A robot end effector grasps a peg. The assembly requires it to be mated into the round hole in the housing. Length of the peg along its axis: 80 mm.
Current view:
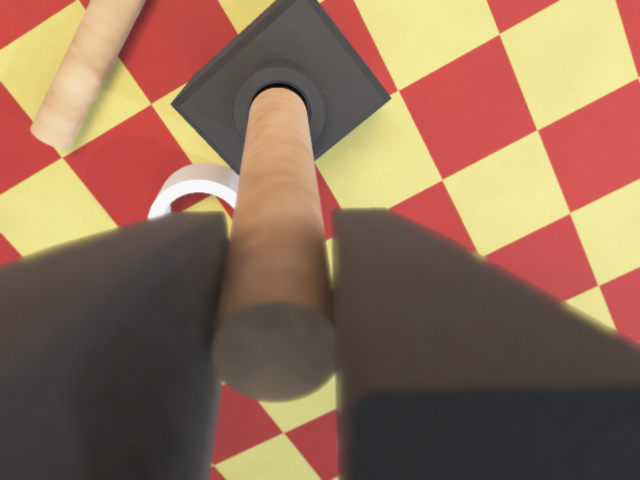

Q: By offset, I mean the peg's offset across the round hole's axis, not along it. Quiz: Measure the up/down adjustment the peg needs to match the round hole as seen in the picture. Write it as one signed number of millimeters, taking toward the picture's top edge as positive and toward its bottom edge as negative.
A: -1 mm
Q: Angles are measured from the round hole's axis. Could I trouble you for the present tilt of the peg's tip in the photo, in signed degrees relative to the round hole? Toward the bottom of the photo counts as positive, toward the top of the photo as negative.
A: -3°
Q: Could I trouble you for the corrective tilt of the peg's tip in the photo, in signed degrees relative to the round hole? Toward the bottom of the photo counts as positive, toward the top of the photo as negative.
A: +3°
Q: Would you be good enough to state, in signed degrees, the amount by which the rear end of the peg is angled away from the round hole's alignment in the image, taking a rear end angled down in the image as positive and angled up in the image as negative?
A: +3°
